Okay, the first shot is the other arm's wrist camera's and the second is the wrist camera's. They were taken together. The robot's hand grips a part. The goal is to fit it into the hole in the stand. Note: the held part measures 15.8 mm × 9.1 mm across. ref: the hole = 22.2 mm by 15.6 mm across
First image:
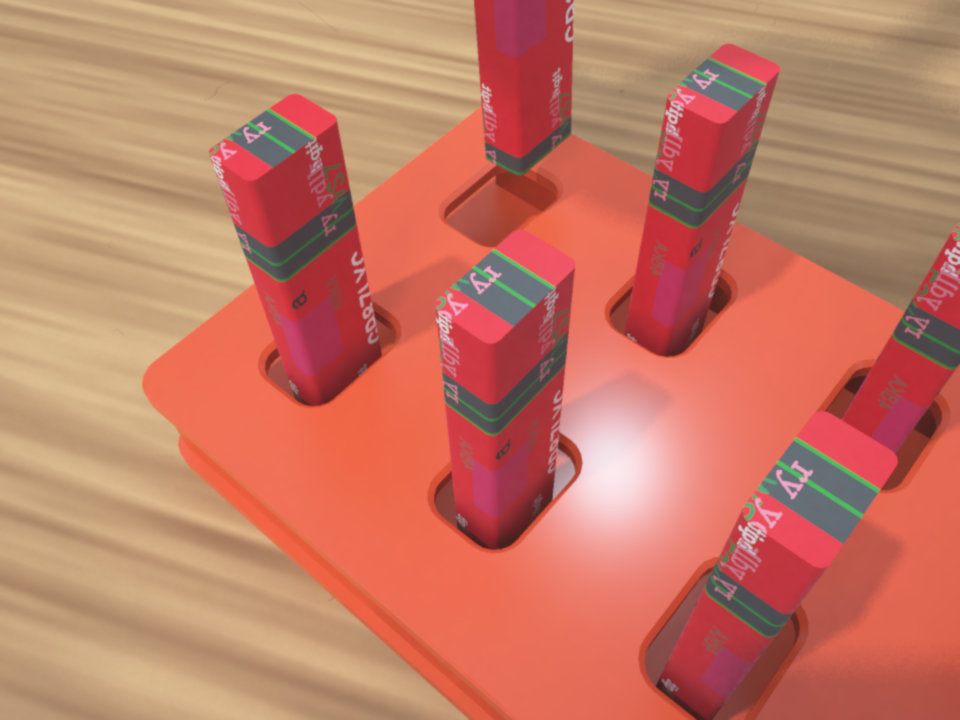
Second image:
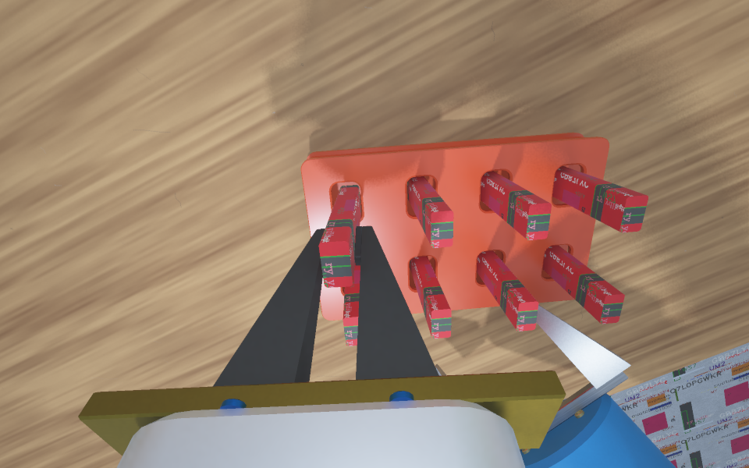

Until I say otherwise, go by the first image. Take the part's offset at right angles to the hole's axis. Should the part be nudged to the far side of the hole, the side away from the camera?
No
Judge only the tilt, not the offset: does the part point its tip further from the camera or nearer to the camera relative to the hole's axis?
Nearer
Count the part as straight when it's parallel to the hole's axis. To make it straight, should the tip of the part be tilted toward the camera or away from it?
The tip should be tilted 2° away from the camera.
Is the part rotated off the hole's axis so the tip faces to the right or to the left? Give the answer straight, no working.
Right
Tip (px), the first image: (528, 144)
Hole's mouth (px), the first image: (501, 199)
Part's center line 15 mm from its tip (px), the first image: (526, 76)
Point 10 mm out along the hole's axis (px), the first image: (501, 161)
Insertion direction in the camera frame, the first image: [0.02, 0.58, 0.82]
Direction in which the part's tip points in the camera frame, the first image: [0.06, 0.60, 0.79]
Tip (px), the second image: (350, 200)
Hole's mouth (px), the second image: (346, 203)
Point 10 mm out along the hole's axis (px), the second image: (346, 209)
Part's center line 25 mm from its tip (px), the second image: (347, 217)
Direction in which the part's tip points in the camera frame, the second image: [0.00, -0.38, 0.93]
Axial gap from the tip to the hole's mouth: 1.22 cm
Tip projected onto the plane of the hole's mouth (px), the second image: (351, 194)
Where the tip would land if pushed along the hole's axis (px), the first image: (527, 192)
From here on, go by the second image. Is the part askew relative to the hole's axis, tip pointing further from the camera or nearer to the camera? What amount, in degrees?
0°
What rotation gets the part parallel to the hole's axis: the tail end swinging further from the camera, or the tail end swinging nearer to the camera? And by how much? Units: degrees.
0°
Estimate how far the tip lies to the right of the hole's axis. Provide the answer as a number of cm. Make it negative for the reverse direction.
+0.20
